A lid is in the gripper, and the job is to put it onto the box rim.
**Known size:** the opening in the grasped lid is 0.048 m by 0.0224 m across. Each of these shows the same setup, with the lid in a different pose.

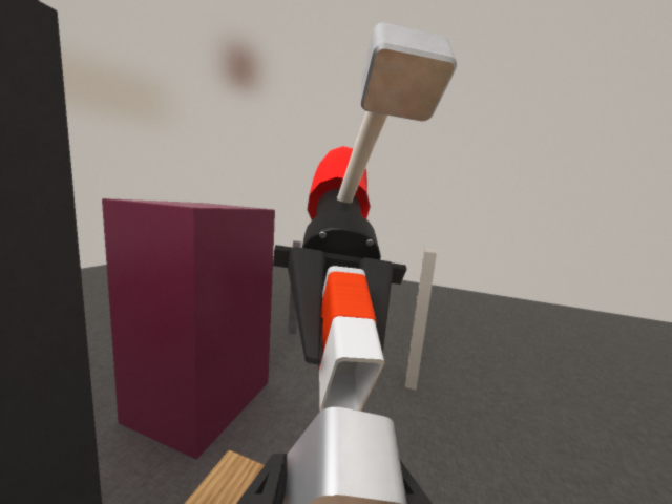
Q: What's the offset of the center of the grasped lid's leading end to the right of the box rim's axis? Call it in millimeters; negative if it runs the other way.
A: -8

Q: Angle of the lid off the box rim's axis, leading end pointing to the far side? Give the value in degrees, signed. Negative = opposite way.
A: 1

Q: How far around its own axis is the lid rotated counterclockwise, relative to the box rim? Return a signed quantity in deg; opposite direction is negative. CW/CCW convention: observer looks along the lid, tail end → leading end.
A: -12
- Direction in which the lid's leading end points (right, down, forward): [0.00, -0.56, 0.83]
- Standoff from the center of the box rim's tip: 21 mm

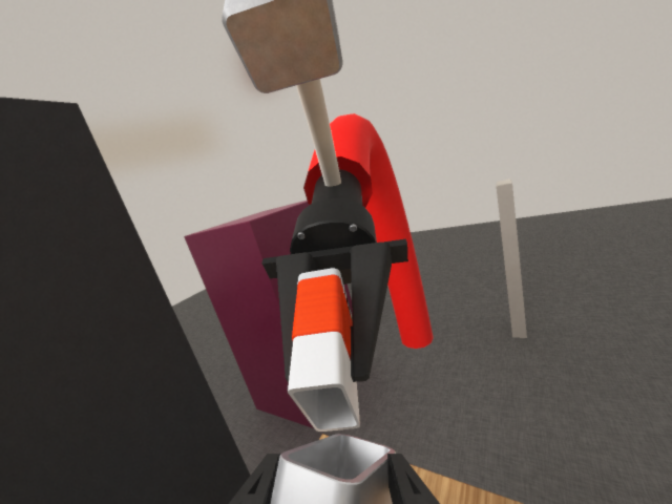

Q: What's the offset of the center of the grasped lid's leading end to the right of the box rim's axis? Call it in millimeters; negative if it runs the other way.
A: 6

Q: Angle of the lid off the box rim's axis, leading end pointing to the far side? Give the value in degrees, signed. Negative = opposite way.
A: -28

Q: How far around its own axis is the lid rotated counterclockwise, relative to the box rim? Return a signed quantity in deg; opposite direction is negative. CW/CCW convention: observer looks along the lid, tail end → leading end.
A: 11
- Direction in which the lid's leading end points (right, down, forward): [0.16, -0.91, 0.38]
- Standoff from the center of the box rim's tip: 14 mm

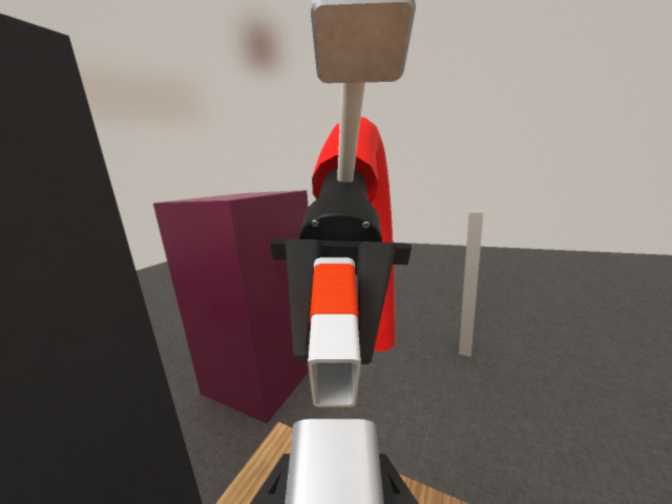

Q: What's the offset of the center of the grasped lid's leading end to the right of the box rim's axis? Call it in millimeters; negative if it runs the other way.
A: 0

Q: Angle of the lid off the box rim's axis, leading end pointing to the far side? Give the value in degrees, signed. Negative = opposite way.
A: 0

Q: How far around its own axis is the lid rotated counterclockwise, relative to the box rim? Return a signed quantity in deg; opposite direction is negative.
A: 0
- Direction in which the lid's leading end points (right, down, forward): [0.00, -0.64, 0.77]
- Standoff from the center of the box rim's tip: 21 mm

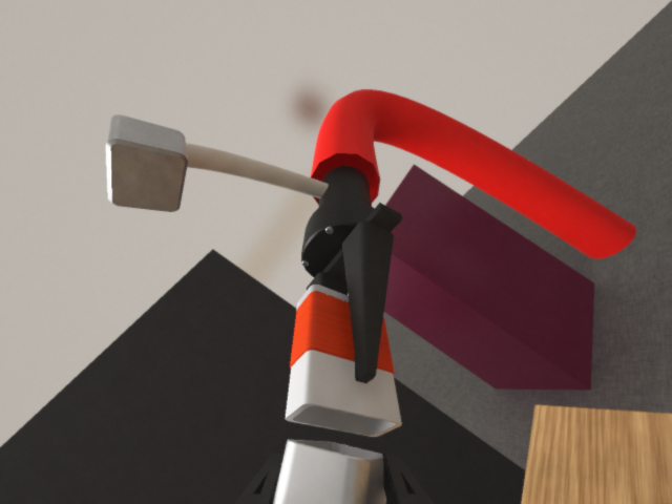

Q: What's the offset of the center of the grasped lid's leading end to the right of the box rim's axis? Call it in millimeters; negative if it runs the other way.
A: 0

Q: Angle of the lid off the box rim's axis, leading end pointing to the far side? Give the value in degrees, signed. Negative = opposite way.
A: -17

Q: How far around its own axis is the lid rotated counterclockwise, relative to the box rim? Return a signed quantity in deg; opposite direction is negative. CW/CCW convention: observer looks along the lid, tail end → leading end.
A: -44
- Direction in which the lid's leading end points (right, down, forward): [0.18, -0.83, 0.53]
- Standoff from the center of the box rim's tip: 10 mm

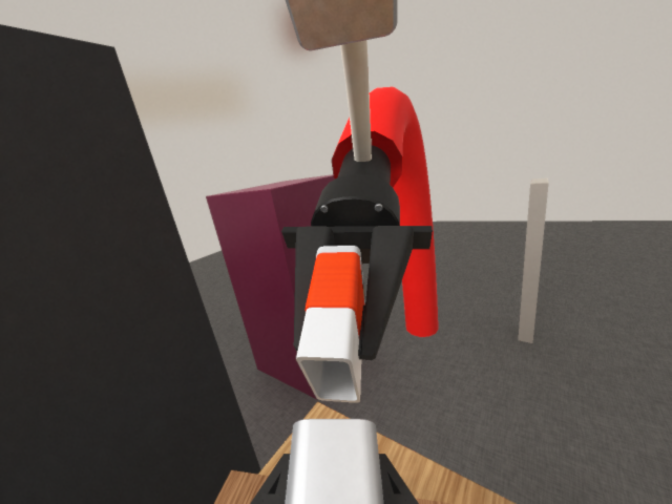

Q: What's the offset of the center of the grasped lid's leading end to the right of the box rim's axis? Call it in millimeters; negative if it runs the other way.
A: 3

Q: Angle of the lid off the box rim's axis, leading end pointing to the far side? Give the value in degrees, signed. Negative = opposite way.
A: 4

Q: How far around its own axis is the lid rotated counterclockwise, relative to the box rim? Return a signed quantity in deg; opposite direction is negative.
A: -8
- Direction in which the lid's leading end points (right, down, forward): [0.00, -0.64, 0.77]
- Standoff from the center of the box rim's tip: 20 mm

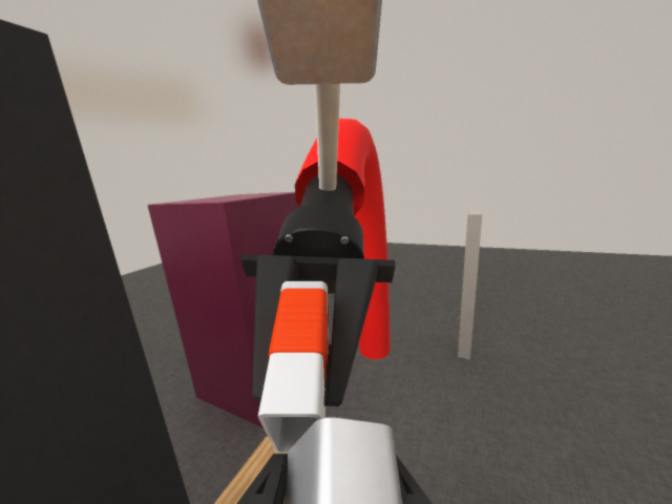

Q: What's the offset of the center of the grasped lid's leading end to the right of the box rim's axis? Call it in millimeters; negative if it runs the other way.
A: 14

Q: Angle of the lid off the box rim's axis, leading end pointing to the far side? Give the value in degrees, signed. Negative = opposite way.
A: 0

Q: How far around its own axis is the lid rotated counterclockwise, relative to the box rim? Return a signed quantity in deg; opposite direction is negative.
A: -21
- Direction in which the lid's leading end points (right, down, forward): [0.00, -0.64, 0.77]
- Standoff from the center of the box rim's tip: 2 mm
